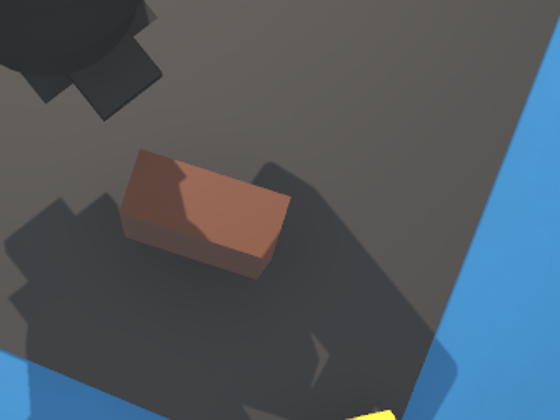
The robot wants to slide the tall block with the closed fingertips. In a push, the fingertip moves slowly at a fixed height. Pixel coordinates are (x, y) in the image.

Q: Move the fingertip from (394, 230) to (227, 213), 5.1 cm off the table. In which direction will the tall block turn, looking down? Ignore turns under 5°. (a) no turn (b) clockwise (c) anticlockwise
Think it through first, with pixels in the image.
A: In the image, it goes mostly left.
The center of mass is at (202, 218). Projected to the push's height, it's at (203, 211).
The push's line passes through the center of mass.
Pushing left, through the center of mass, slides it with almost no turn.
Answer: a
